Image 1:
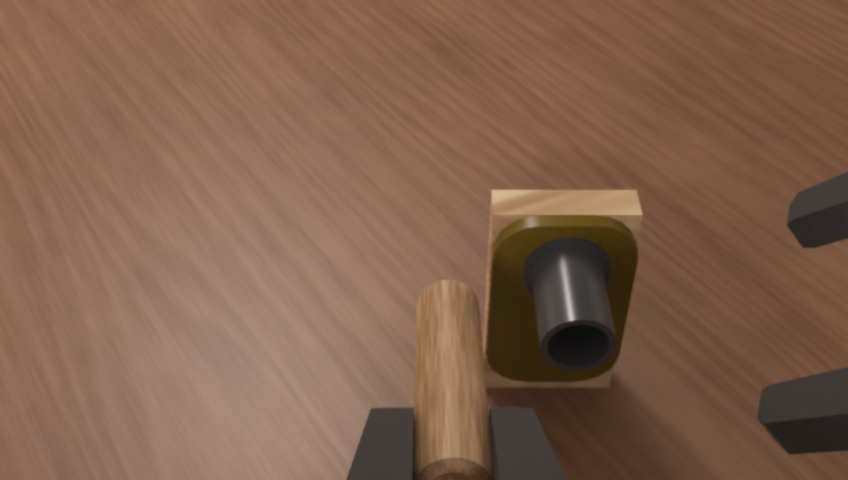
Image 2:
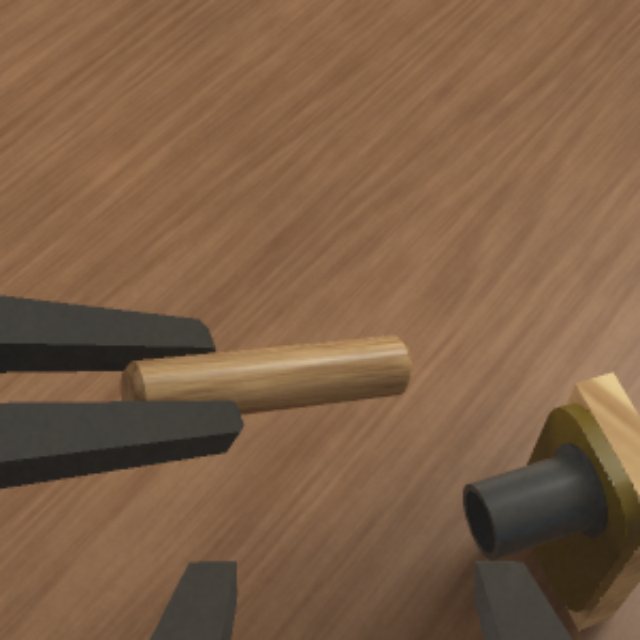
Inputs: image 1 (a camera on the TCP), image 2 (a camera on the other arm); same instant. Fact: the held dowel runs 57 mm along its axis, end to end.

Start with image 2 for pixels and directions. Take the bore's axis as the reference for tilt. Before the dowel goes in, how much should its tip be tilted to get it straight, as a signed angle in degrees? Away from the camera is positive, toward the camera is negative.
-14°

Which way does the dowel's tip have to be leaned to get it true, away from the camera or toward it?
Toward

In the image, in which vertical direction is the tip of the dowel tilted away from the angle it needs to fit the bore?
Down

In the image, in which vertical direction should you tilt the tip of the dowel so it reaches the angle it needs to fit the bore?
Up

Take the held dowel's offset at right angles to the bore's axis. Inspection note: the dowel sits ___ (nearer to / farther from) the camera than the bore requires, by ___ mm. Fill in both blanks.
Nearer to, 7.7 mm

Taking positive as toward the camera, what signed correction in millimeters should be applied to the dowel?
-7.7 mm

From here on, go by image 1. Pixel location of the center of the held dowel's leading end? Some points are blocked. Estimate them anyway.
(447, 303)

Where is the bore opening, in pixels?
(578, 345)

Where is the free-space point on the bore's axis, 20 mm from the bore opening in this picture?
(589, 419)

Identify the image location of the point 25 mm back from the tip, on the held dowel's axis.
(450, 374)

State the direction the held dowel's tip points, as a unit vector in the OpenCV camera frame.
[0.01, -0.44, 0.90]

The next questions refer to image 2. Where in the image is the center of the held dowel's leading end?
(400, 364)

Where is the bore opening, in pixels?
(479, 522)

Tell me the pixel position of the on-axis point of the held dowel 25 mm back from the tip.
(288, 377)

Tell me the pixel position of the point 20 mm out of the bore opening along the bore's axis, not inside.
(390, 551)

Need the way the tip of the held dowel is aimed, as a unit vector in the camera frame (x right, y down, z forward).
[0.89, -0.10, 0.44]

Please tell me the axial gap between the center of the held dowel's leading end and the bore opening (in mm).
8.6

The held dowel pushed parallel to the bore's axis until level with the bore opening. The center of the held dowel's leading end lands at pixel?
(439, 353)

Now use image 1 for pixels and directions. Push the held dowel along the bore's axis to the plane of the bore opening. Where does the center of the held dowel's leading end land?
(447, 273)

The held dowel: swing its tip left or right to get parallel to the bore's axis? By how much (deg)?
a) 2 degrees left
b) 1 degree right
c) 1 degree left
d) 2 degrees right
d
